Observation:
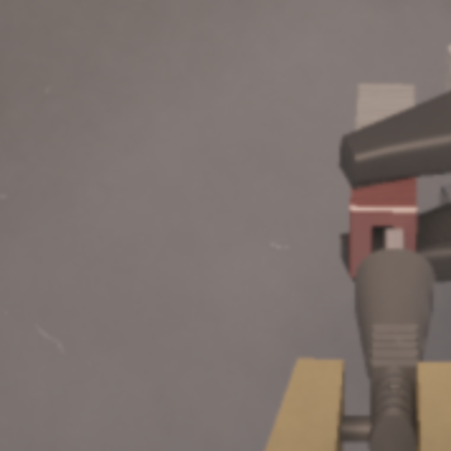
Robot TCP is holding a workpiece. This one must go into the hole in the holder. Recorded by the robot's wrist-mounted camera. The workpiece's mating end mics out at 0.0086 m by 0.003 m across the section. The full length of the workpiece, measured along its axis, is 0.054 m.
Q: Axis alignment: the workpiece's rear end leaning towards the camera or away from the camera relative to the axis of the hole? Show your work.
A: If it were straight, the workpiece would be seen about 41° from end-on
It's seen about 32° from end-on
Its rear end leans 41 - 32 = 9° towards the camera, so its tip points away from the camera
Answer: towards

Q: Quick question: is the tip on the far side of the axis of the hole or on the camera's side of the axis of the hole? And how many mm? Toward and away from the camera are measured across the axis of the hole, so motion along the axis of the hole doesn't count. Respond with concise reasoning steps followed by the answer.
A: Tip at (394, 247), hole at (382, 245)
Gap along the axis ≈ 0.7 mm
Pushed straight in, it lands at (394, 245)
Its miss has a component of 0.1 px towards the camera
Scale that way ≈ 3.96 px/mm
Offset = 0.1 / 3.96 = 0.0 mm
Answer: 0.0 mm

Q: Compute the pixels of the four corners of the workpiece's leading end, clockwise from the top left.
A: (387, 229), (402, 229), (401, 265), (386, 265)

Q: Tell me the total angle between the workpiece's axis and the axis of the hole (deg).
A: 8 degrees
